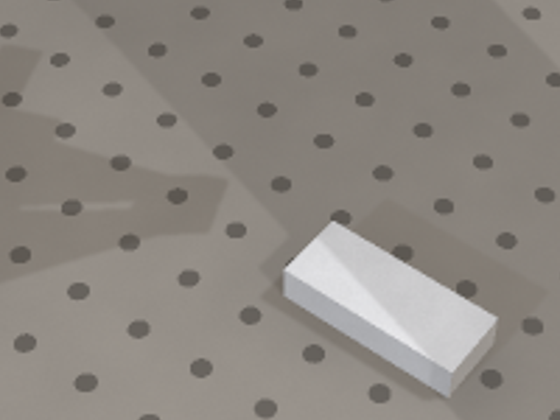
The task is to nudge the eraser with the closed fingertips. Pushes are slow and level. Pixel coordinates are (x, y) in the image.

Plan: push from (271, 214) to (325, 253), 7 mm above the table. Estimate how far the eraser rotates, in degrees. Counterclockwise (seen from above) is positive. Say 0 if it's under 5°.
0
